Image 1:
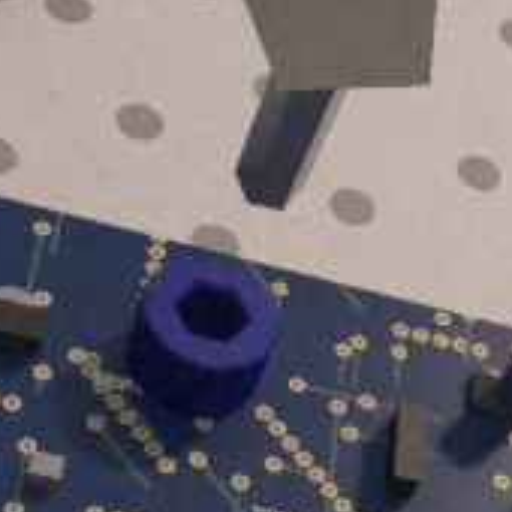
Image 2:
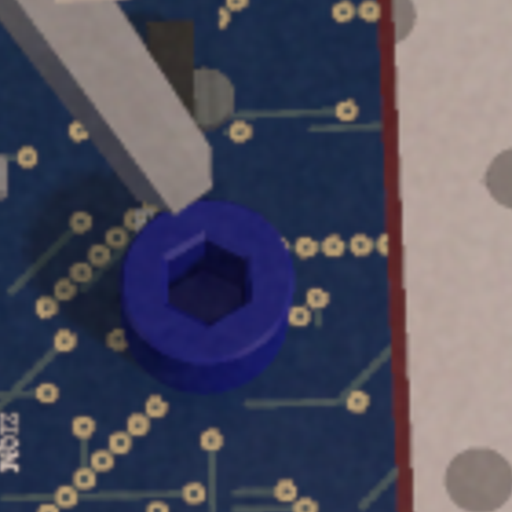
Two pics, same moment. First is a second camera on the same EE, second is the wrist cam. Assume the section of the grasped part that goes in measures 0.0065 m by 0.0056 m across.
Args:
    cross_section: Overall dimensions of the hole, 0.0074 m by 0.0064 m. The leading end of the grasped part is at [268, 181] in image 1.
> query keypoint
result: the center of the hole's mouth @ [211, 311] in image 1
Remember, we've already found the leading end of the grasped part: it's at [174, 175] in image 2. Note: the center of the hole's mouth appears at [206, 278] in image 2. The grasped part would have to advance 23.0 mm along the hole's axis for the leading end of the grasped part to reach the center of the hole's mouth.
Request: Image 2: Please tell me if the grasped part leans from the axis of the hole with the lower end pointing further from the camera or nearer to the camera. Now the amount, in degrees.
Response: Nearer, 1°
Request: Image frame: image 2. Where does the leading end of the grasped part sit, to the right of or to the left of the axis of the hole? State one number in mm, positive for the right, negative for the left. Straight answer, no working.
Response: -3
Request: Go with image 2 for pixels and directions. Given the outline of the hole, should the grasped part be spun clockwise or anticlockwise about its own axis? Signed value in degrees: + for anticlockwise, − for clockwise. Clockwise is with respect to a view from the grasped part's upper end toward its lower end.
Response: -1
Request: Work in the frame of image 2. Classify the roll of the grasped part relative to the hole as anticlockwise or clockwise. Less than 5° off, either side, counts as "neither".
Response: neither
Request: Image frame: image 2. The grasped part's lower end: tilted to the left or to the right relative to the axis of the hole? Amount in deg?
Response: Right, 17°
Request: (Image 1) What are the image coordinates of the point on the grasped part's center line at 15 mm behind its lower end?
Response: [300, 102]
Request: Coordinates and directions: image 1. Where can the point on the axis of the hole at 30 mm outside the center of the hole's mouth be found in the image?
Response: [287, 104]
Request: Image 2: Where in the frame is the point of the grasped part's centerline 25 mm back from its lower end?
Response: [65, 21]
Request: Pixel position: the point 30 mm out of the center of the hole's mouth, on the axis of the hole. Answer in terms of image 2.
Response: [215, 130]
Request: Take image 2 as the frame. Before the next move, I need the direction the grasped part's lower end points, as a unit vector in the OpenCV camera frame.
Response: [0.39, 0.20, 0.90]
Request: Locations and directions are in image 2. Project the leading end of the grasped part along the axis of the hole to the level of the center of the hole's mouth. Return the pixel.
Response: [172, 283]
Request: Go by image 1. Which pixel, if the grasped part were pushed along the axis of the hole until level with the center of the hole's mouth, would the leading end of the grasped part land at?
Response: [211, 332]
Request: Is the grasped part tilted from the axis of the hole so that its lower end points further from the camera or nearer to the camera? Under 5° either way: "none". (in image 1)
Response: Further
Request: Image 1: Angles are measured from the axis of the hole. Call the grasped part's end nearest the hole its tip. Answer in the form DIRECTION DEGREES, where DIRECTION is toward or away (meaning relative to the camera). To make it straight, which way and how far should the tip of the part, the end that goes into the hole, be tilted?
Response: toward 17
